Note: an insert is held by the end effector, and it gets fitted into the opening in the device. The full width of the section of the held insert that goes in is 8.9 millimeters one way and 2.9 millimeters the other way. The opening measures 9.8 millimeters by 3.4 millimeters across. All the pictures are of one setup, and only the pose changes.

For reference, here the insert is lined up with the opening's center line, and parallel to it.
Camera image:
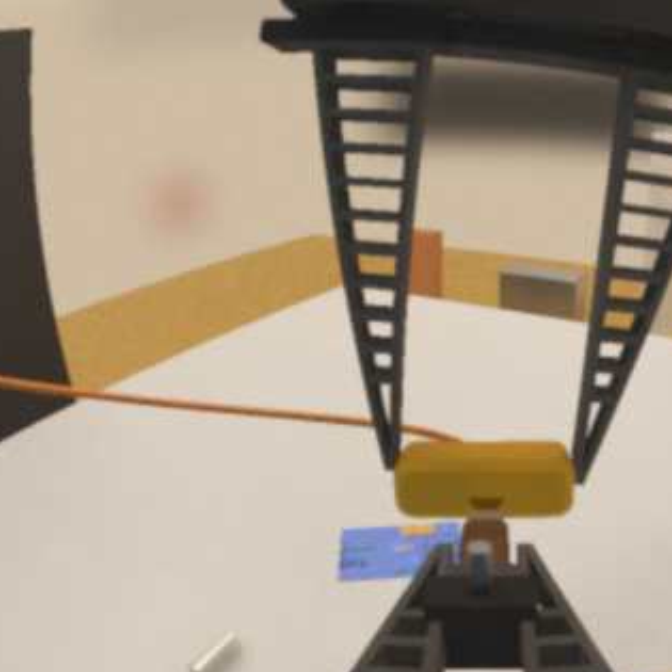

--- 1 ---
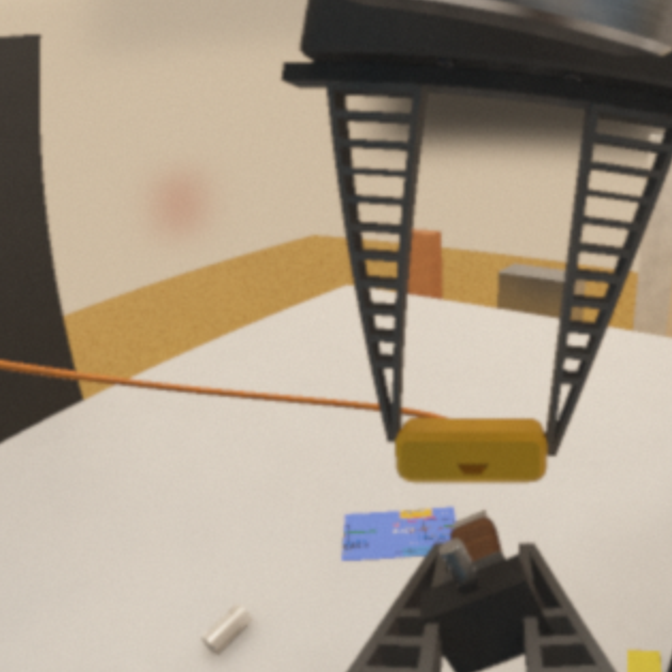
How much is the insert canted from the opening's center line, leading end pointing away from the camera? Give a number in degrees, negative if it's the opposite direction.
+3.5

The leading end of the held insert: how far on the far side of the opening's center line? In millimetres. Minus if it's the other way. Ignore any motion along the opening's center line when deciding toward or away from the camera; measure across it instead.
-2.1

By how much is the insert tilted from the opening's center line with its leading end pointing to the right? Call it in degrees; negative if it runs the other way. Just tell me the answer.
-5.9

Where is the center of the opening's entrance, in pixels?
(472, 469)

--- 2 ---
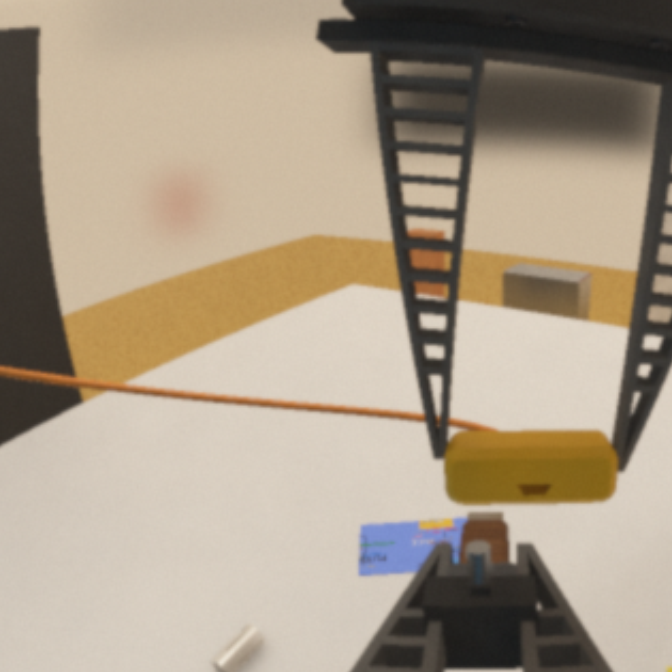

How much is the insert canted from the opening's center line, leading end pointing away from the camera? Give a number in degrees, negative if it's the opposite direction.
0.0

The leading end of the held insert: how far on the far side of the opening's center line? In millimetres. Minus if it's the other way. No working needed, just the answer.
+0.4

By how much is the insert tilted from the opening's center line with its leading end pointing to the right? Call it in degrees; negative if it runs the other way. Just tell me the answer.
0.0

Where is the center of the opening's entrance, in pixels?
(534, 489)

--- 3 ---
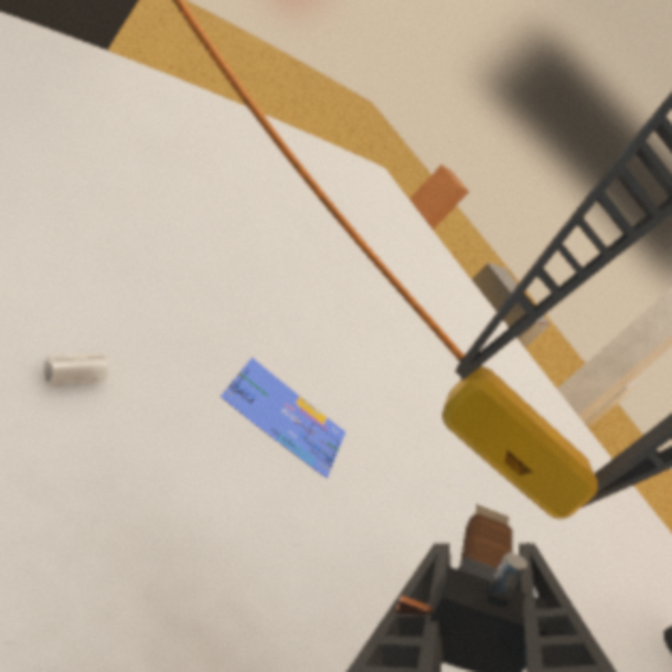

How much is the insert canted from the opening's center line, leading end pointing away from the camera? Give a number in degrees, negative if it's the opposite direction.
-2.4

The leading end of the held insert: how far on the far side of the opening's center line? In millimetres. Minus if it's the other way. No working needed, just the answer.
+7.6

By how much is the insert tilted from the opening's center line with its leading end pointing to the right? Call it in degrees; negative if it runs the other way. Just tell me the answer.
+2.1

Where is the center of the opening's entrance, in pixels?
(516, 465)

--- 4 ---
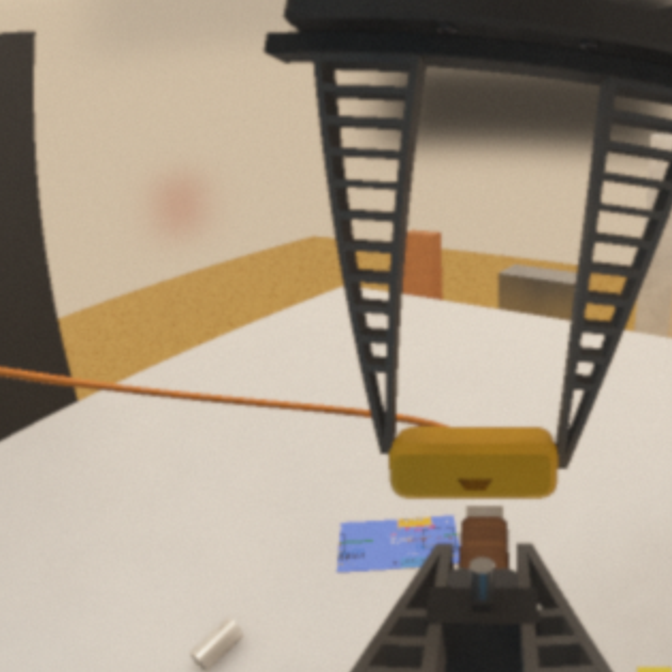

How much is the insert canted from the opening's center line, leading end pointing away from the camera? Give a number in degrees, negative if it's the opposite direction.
-6.4

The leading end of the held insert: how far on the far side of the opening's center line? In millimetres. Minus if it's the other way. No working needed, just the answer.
-1.8

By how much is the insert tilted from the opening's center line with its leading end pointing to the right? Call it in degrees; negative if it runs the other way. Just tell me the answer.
-0.9

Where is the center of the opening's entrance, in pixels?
(475, 485)

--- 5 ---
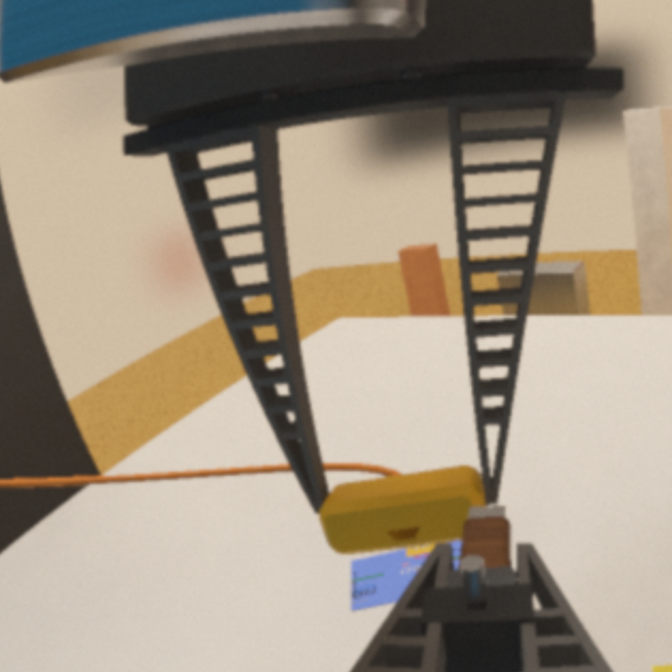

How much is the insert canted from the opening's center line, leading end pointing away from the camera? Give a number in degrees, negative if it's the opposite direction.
-5.6

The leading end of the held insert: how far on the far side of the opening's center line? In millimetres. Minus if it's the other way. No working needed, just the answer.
-18.8

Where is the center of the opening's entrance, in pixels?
(404, 534)
